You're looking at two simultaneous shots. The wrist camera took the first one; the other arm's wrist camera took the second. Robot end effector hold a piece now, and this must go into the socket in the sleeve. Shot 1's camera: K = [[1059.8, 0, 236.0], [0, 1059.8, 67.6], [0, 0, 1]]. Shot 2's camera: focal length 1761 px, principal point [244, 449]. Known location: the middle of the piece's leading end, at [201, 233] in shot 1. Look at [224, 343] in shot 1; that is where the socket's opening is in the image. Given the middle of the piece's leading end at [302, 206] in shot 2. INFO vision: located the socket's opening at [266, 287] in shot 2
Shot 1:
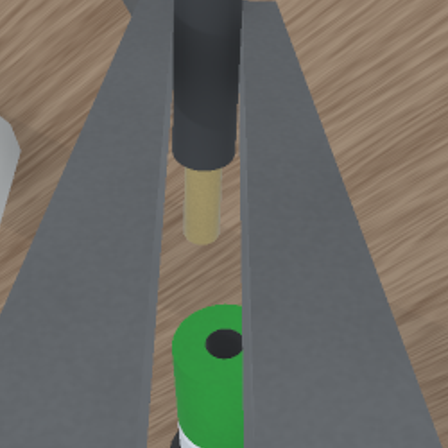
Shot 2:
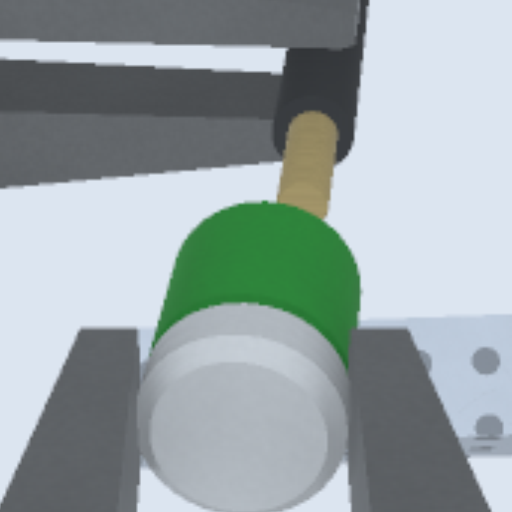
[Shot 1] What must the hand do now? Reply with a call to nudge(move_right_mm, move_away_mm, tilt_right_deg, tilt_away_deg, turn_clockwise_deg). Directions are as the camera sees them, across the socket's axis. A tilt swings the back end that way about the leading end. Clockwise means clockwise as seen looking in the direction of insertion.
nudge(2.7, -1.8, -4, 0, 0)
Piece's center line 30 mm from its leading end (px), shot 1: [206, 62]
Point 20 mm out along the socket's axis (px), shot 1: [220, 249]
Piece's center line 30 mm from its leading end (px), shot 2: [322, 72]
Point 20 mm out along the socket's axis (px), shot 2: [284, 188]
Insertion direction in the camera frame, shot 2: [-0.10, 0.56, -0.83]
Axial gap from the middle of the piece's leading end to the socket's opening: 0.0218 m
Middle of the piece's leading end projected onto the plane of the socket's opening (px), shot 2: [284, 316]
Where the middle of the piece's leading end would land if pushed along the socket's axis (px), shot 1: [207, 335]
